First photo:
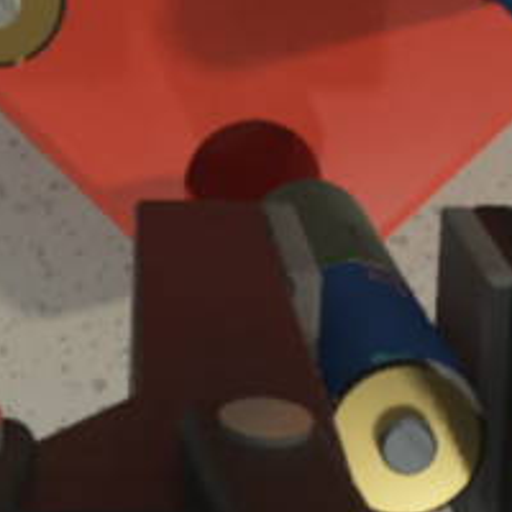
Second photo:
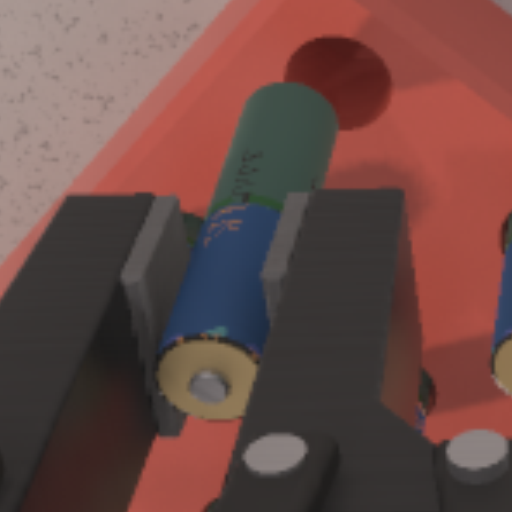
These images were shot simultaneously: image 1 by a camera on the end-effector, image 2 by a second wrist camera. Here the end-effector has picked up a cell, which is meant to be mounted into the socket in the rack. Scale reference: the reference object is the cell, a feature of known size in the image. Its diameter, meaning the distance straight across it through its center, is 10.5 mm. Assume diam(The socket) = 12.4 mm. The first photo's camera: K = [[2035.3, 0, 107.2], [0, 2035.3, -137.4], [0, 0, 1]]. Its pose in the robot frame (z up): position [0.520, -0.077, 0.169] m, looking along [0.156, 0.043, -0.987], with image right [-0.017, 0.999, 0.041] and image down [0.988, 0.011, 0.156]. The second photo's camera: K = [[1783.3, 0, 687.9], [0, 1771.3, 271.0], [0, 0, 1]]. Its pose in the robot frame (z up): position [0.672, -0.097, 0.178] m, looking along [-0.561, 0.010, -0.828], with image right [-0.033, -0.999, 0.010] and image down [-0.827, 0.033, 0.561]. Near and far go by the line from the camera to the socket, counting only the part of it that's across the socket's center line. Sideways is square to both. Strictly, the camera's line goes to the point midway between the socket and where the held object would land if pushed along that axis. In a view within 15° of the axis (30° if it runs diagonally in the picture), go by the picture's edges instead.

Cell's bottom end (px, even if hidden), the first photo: (308, 239)
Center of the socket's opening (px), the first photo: (253, 186)
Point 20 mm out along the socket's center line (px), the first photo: (281, 266)
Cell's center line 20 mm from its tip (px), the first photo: (345, 316)
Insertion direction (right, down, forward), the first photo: [-0.04, -0.16, 0.99]
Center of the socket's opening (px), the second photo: (338, 83)
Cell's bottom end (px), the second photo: (290, 120)
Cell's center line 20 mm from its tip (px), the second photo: (258, 226)
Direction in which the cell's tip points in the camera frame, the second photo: [-0.01, -0.61, 0.80]
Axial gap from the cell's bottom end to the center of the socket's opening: 10.4 mm
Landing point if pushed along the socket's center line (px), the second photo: (306, 76)
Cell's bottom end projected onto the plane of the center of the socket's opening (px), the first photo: (292, 199)
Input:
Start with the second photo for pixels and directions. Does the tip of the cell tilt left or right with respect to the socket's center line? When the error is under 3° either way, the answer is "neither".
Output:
neither
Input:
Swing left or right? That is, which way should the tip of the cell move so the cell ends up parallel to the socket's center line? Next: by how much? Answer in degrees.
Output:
Right, 1°
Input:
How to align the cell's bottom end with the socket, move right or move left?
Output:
Right
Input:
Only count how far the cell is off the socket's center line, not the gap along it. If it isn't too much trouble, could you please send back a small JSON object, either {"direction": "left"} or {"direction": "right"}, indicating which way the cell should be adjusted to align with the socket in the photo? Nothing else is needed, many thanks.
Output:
{"direction": "right"}
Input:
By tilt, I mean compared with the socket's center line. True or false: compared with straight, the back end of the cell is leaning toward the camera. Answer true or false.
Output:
false
